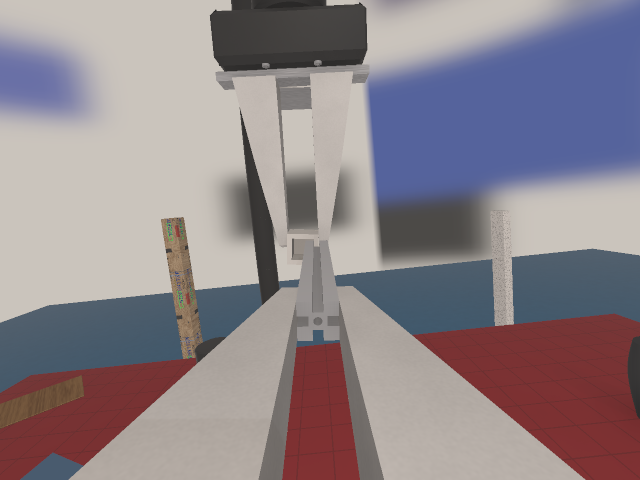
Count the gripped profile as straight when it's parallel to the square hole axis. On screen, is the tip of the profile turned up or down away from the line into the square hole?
up

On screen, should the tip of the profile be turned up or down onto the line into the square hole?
down

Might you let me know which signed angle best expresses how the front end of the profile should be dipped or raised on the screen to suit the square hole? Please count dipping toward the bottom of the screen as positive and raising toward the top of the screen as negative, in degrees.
+2.2°

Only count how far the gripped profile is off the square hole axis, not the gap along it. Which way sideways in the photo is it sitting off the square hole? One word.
right

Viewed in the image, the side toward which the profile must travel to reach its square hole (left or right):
Left

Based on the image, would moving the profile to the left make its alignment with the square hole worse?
No
